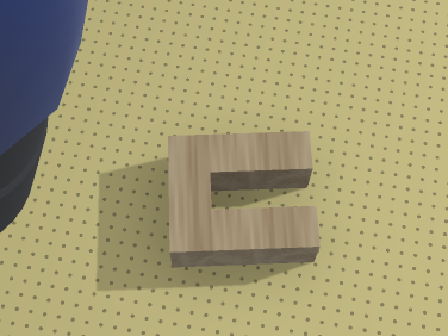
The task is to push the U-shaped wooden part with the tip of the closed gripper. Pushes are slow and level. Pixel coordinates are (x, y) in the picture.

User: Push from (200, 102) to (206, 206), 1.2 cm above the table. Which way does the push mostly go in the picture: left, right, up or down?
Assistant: down

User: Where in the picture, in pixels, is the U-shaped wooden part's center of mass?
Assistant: (235, 199)

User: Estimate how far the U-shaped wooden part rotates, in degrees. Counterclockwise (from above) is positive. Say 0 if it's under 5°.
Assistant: 22
